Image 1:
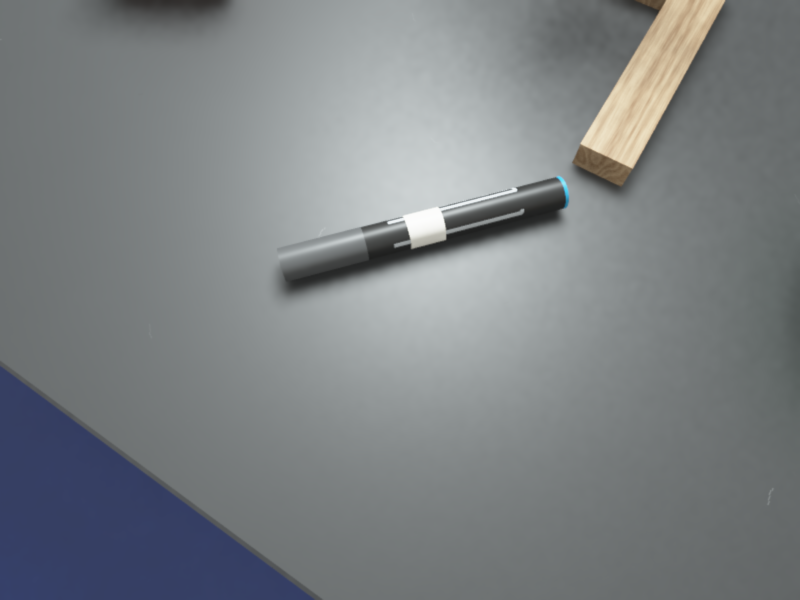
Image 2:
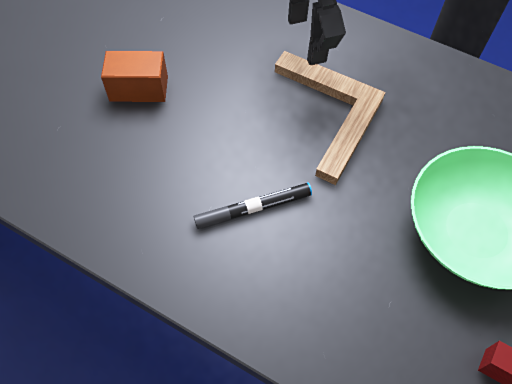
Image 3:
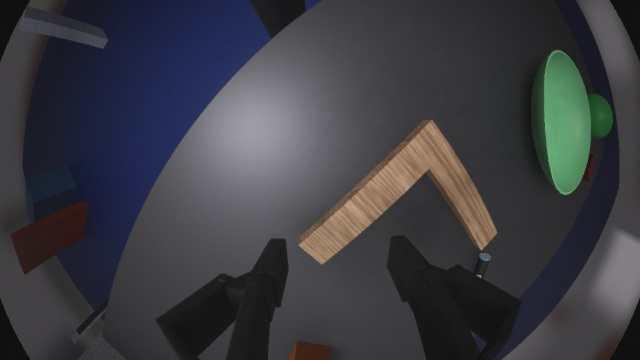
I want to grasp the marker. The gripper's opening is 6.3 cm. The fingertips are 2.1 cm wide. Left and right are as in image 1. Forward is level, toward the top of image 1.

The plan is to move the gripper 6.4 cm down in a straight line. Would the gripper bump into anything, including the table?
Yes.
